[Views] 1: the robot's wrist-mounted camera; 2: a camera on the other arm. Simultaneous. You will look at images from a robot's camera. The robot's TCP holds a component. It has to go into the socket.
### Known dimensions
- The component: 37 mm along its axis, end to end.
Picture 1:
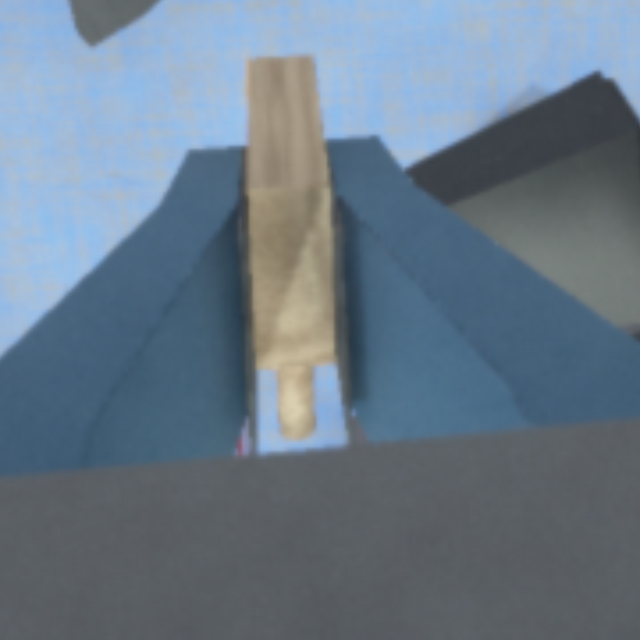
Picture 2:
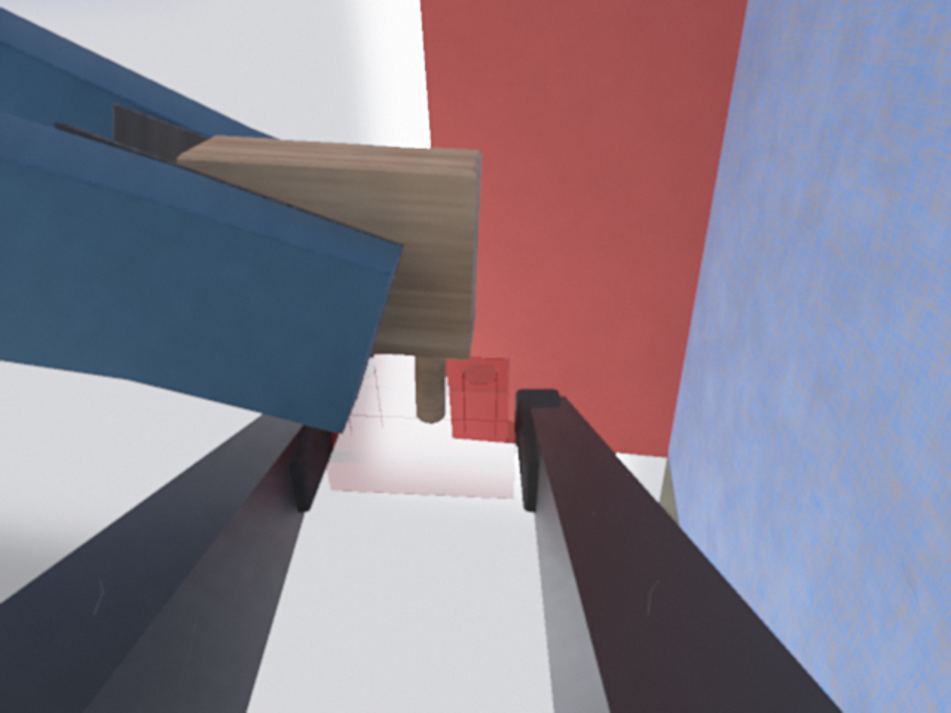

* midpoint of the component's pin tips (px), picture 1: (293, 374)
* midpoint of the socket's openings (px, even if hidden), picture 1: (200, 351)
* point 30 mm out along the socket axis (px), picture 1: (186, 156)
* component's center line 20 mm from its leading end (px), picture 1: (288, 239)
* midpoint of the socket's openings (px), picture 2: (418, 370)
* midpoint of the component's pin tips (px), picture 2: (362, 411)
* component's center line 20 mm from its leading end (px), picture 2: (350, 291)
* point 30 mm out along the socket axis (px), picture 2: (404, 189)
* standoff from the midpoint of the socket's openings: 0.7 mm
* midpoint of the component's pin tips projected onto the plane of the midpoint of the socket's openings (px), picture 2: (362, 415)
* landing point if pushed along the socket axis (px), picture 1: (294, 378)
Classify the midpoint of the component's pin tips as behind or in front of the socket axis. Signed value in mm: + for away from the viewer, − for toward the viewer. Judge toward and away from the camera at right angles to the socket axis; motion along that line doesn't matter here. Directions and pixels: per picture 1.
-6.8
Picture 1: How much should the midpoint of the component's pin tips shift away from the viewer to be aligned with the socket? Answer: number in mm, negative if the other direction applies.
6.8
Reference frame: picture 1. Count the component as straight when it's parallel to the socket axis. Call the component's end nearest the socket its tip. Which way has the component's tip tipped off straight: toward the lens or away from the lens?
Toward the lens, by 3°.
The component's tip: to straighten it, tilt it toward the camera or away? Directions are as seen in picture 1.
Away, by 3°.
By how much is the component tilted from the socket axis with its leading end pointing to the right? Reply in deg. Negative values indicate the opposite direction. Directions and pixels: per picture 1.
-1
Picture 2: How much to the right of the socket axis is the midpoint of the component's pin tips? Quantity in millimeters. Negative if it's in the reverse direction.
-9.3
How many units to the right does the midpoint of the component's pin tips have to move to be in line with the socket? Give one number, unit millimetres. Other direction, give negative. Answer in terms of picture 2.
9.3
